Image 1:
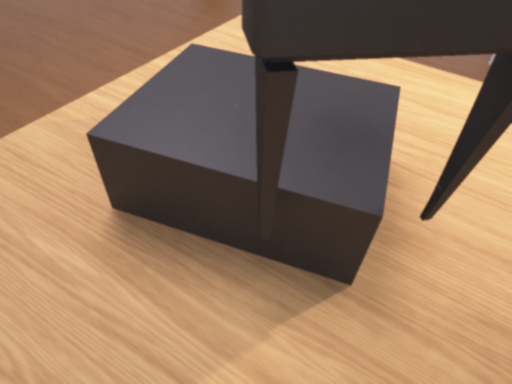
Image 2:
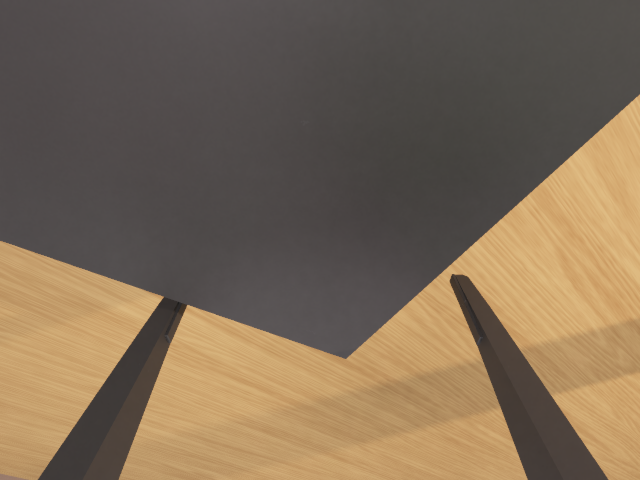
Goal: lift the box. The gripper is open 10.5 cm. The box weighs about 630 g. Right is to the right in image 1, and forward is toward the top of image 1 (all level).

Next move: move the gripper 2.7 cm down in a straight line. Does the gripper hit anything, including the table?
No.
